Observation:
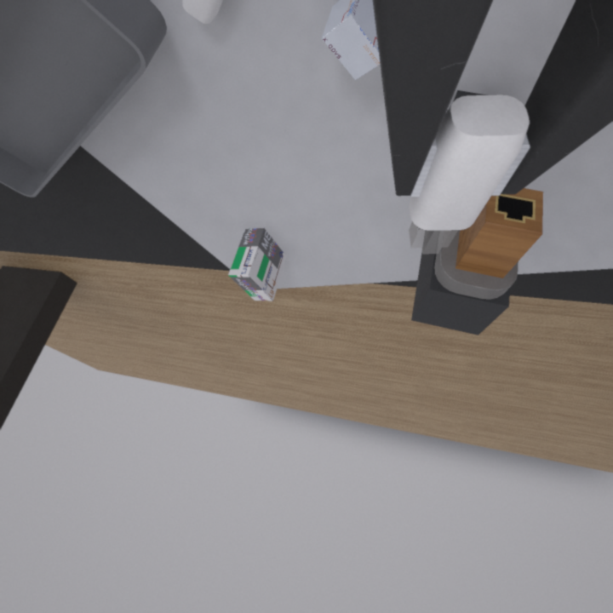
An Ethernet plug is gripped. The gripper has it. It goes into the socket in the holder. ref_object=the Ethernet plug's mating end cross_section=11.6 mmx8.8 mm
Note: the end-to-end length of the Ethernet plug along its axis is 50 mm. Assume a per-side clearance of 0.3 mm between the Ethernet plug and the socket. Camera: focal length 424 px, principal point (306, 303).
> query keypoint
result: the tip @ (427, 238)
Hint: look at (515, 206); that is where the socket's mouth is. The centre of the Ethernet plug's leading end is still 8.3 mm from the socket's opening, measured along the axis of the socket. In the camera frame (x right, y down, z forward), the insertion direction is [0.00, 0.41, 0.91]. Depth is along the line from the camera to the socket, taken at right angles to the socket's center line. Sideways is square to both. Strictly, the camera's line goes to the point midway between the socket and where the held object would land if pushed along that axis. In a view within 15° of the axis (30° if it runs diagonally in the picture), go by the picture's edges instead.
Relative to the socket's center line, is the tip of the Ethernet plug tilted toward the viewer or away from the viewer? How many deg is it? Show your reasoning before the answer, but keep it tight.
If it were straight, the Ethernet plug would be seen about 36° from end-on
It's seen about 34° from end-on
Its tail end leans 36 - 34 = 2° toward the viewer, so its tip points away from the viewer
Final answer: Away, 2 deg
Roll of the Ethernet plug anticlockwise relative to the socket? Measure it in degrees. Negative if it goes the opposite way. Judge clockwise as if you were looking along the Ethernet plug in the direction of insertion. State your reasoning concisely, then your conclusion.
Across its tip, its midline runs from (409, 239) to (446, 238)
Matched to the socket, that would run from (409, 235) to (446, 242)
So it's rolled about 15° anticlockwise
Final answer: 15
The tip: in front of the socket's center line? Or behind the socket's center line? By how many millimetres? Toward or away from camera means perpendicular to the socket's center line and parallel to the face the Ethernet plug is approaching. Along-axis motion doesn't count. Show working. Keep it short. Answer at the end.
Tip at (427, 238), socket at (515, 206)
Gap along the axis ≈ 8.3 mm
Pushed straight in, it lands at (421, 252)
Its miss has a component of 83.9 px toward the viewer
Scale that way ≈ 2.37 px/mm
Offset = 83.9 / 2.37 = 35.4 mm
Final answer: In front, 35.4 mm
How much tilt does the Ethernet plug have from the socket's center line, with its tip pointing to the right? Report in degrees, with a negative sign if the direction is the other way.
-1
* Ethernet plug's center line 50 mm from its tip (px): (489, 115)
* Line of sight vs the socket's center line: 44 deg
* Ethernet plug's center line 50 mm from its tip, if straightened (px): (489, 108)
